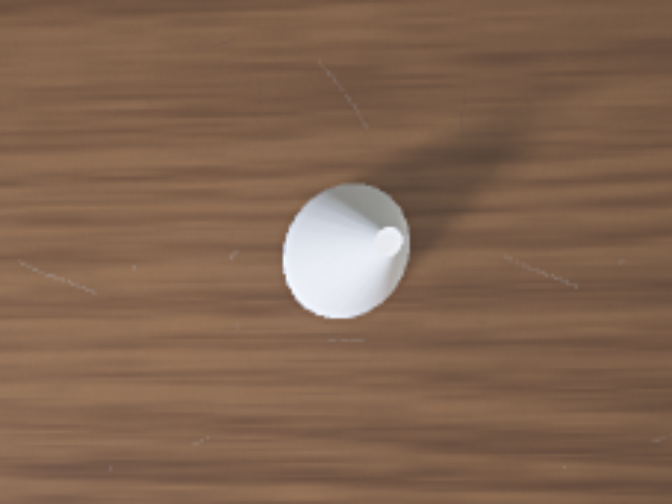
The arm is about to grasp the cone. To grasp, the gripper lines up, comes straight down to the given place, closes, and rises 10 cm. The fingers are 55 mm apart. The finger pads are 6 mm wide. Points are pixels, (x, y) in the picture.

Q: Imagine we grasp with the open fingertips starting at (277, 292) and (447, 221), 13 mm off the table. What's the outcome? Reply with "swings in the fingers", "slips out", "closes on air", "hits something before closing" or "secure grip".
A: secure grip
